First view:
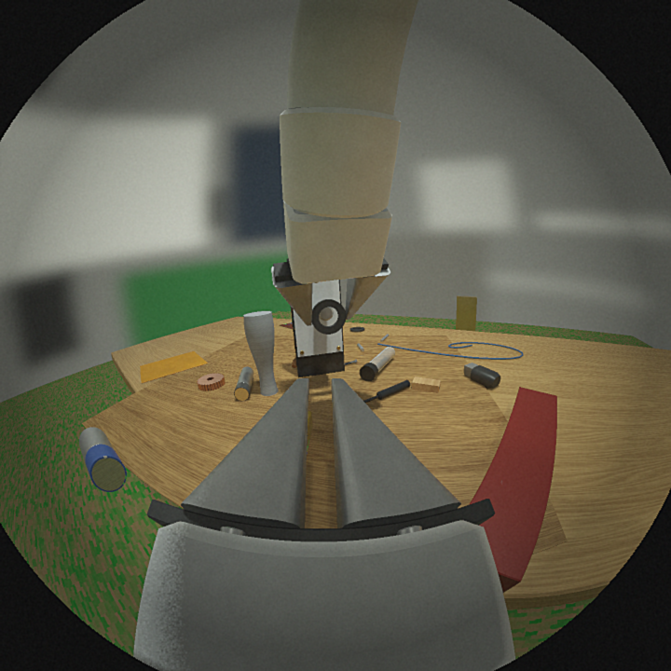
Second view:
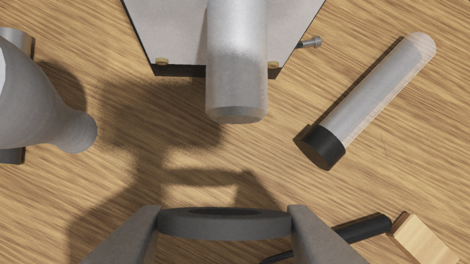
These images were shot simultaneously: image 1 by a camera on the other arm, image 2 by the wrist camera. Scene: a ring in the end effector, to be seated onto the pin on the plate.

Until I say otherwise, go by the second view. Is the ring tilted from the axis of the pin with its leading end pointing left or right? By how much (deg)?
1 degree right

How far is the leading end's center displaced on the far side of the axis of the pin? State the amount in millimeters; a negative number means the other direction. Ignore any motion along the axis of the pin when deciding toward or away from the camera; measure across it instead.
-1.2
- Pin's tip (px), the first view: (326, 313)
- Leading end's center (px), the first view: (328, 316)
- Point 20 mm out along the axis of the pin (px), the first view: (330, 316)
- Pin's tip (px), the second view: (236, 120)
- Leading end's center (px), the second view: (224, 211)
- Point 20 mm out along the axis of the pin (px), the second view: (236, 192)
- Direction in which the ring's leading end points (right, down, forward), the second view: [0.02, -0.99, 0.13]
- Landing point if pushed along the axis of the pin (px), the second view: (225, 119)
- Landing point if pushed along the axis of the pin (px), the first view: (323, 312)

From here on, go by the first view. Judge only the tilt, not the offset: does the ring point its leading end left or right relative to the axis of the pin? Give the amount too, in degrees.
1 degree right
